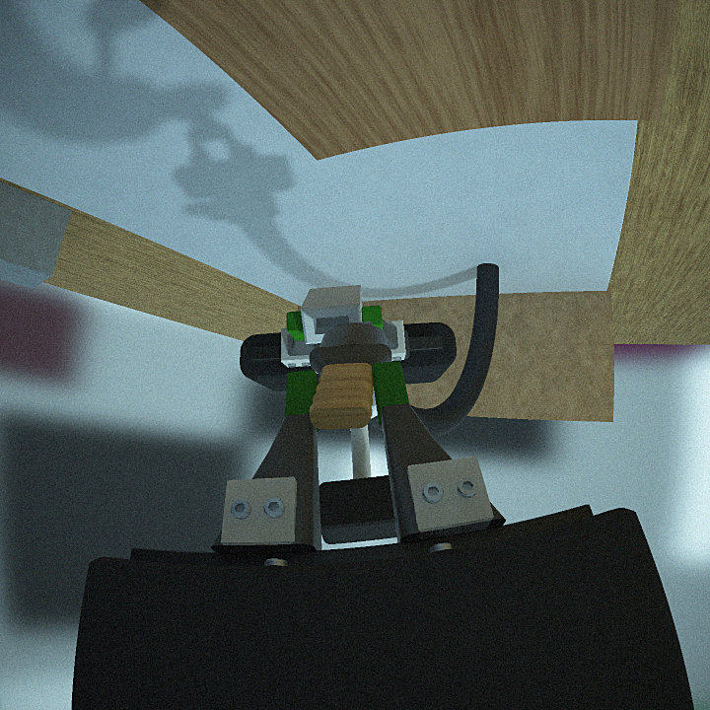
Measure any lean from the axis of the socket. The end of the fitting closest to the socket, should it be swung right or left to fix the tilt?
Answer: It should be swung left.
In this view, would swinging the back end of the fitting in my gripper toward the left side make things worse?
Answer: Yes
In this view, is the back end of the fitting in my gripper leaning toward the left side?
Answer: Yes
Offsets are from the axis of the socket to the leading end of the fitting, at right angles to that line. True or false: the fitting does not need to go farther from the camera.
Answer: False
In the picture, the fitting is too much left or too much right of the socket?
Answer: Too much right
